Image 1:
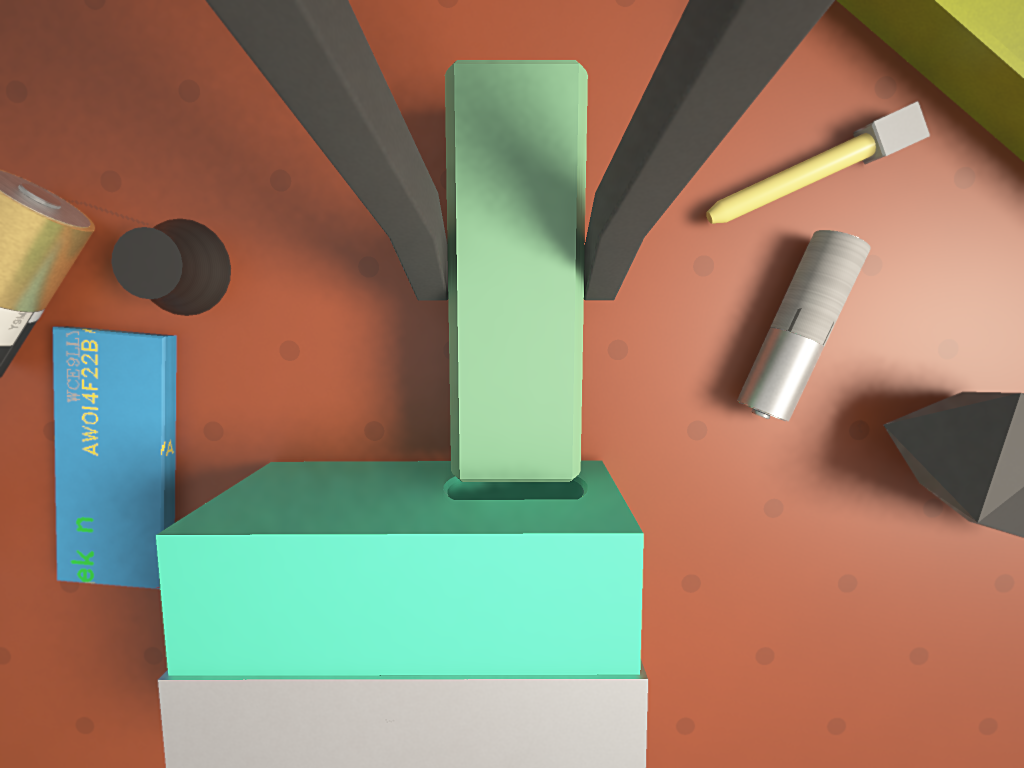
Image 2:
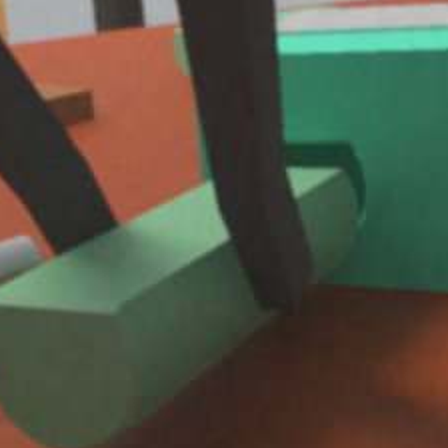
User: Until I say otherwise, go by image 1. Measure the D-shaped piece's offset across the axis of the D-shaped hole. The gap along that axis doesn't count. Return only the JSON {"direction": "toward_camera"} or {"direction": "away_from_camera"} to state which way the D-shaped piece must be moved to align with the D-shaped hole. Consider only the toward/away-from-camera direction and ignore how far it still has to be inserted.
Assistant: {"direction": "toward_camera"}
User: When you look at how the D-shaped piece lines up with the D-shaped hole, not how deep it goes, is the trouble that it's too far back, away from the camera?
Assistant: Yes
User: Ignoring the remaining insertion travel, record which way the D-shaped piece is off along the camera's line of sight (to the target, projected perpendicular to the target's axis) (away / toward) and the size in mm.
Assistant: Away, 4.7 mm
